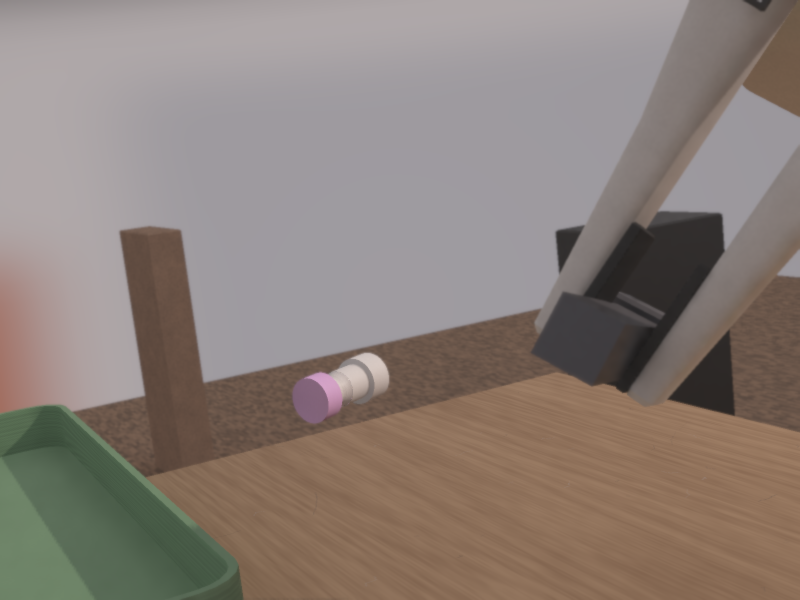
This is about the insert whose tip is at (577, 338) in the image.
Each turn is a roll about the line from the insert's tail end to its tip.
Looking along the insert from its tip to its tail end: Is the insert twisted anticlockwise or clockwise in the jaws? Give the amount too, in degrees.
anticlockwise, 6°
